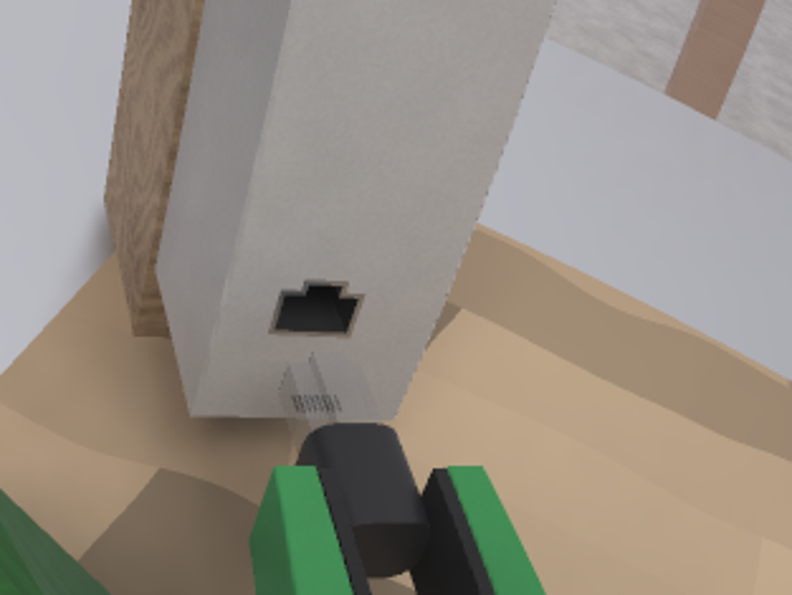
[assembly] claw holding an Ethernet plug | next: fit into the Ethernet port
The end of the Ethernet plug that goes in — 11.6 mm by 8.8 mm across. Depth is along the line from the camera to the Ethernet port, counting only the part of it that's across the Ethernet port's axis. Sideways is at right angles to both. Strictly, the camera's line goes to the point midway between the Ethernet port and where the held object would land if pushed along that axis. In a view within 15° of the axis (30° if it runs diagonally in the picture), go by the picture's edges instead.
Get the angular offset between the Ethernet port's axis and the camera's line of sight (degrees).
44°
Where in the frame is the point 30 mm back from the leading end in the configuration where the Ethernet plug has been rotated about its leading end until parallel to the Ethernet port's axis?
(370, 535)
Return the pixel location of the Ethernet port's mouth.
(316, 314)
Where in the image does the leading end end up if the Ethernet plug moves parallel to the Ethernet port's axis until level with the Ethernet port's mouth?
(304, 336)
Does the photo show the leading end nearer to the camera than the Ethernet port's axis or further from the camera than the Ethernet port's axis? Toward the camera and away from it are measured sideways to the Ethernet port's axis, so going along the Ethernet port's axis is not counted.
further
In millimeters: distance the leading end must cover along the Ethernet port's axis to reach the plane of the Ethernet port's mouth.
9.1 mm
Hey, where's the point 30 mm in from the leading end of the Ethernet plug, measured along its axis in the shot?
(372, 535)
